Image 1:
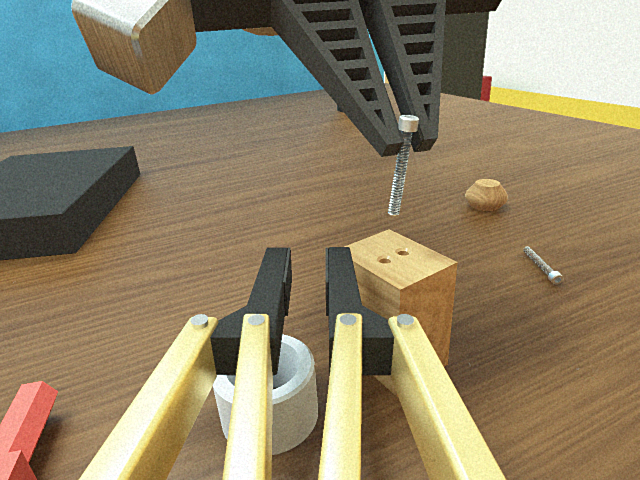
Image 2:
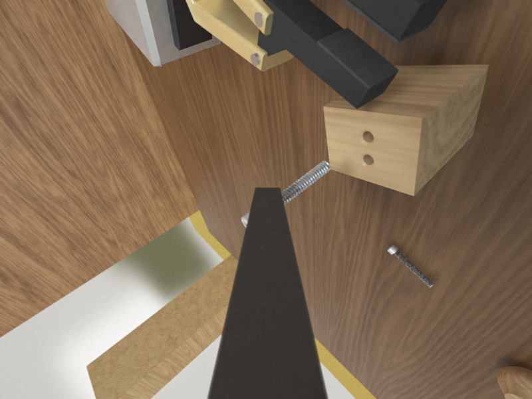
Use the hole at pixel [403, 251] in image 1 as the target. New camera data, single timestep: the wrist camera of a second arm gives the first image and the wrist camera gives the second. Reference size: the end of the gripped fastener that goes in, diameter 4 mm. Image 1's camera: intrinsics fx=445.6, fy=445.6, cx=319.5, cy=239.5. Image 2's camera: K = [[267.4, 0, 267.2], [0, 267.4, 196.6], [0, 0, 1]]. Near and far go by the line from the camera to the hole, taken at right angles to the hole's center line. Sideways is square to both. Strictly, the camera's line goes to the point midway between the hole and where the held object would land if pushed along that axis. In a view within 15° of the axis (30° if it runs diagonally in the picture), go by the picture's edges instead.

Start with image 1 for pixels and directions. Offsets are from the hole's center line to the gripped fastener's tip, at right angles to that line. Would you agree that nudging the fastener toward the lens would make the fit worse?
Yes

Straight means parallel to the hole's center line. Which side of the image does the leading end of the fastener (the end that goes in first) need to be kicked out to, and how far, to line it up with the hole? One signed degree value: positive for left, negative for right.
-8°

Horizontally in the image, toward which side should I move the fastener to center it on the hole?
The right.

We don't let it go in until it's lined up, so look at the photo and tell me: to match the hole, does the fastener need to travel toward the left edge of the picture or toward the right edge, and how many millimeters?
Toward the right edge, 4 mm

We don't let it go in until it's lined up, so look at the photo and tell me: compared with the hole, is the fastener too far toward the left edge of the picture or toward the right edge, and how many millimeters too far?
Toward the left edge, 4 mm
